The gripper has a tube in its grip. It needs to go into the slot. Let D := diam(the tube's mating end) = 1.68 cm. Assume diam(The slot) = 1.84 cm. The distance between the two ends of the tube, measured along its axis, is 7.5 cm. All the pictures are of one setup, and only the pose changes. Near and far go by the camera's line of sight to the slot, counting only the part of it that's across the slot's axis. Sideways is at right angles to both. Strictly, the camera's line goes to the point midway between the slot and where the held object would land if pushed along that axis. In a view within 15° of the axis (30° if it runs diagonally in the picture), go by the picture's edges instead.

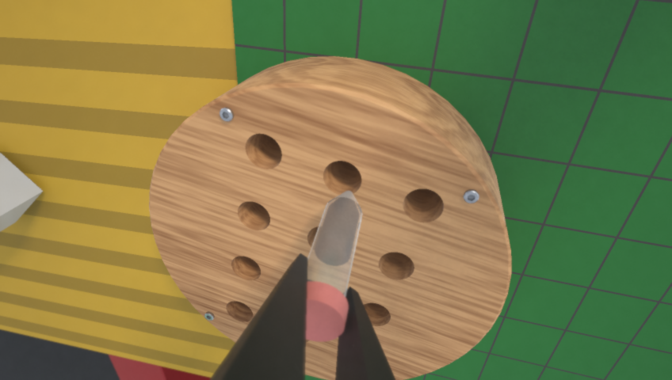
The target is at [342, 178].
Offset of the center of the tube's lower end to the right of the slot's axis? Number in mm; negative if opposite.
5.8
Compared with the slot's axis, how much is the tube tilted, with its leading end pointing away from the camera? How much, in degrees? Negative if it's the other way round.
-1
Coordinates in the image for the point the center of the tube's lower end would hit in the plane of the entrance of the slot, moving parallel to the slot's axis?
[349, 193]
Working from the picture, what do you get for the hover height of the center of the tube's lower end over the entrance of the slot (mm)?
1.1

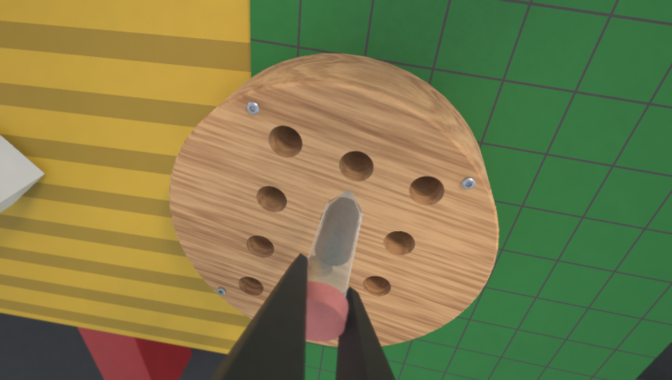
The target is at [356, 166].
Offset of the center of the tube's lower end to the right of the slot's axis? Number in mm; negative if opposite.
0.0
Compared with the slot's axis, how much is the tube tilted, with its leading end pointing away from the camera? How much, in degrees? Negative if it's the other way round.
0
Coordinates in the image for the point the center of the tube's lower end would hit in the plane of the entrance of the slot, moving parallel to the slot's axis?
[356, 166]
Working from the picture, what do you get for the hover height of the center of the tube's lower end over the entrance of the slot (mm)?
26.9

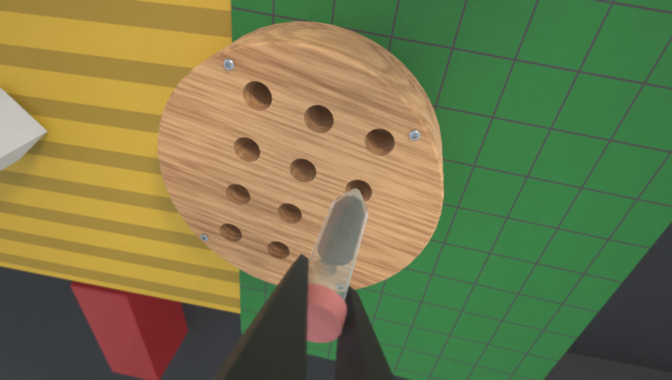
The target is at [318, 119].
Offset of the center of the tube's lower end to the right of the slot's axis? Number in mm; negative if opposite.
32.5
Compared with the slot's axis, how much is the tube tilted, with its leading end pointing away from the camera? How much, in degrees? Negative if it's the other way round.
-2
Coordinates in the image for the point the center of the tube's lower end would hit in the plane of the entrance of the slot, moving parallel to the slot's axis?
[372, 131]
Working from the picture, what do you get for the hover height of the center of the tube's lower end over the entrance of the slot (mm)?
65.9

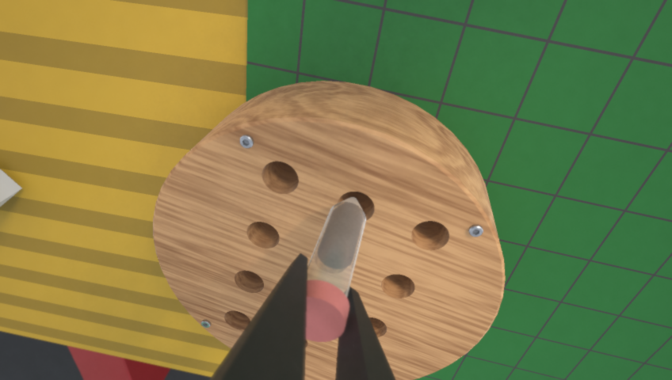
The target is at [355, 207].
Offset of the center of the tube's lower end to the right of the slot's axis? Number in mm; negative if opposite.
-2.2
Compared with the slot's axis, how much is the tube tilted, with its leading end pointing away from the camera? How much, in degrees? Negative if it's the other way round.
2
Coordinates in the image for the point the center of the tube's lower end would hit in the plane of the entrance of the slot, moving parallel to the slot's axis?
[353, 197]
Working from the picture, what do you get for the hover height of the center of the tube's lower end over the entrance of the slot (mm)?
2.8

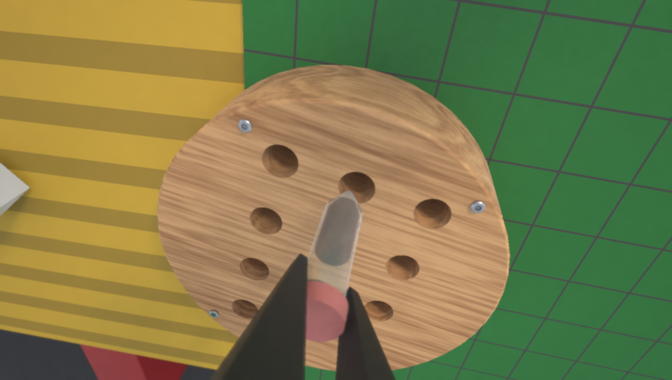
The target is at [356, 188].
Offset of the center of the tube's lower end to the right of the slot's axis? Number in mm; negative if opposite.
-2.9
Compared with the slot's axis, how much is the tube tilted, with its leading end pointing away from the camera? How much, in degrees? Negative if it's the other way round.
0
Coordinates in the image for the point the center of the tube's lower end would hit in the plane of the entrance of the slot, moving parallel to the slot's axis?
[351, 185]
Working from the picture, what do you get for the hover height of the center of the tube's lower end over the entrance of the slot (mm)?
8.0

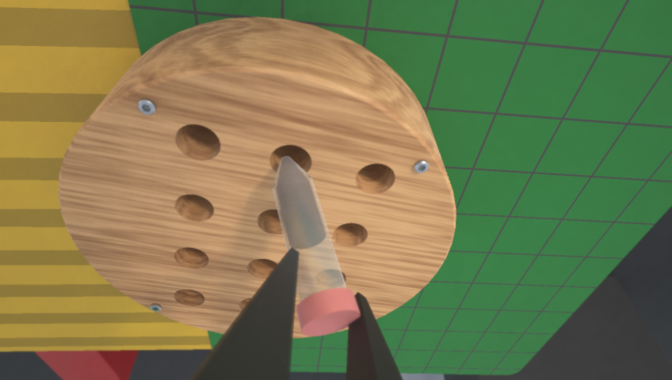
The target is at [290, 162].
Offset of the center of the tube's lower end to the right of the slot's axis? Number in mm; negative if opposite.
-2.4
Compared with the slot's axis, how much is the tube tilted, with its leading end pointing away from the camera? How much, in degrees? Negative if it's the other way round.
-9
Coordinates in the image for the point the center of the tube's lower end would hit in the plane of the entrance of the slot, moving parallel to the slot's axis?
[285, 158]
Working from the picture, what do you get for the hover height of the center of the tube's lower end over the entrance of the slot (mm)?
0.8

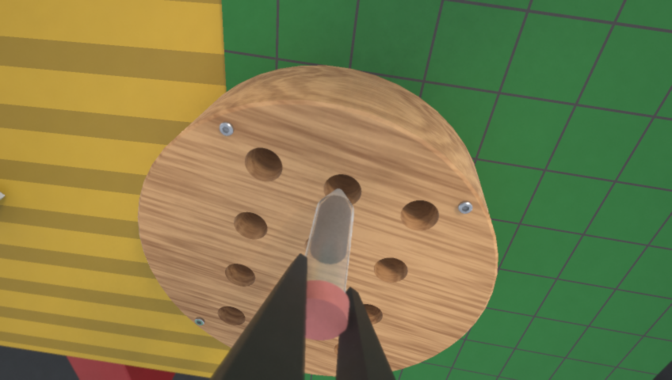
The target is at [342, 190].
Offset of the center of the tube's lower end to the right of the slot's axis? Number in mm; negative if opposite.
-1.6
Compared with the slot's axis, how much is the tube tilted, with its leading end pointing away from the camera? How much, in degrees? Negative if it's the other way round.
0
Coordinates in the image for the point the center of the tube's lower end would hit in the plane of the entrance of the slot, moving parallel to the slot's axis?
[339, 189]
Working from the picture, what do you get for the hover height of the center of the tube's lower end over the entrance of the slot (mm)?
3.0

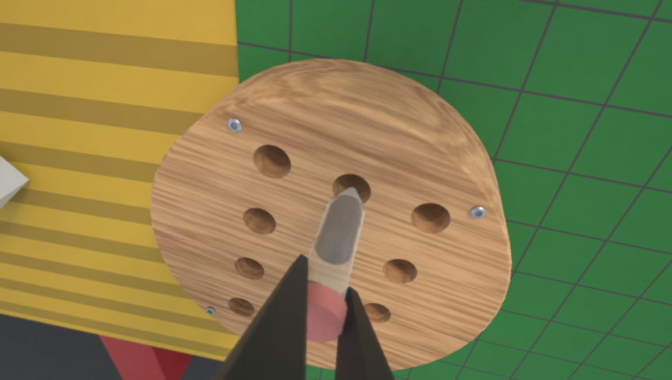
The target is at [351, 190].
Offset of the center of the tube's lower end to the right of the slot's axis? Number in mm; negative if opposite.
0.2
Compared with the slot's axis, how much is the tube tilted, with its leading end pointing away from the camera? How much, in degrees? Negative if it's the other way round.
0
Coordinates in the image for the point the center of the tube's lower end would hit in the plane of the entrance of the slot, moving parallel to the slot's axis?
[351, 190]
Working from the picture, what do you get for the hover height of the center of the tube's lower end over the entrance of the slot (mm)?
0.2
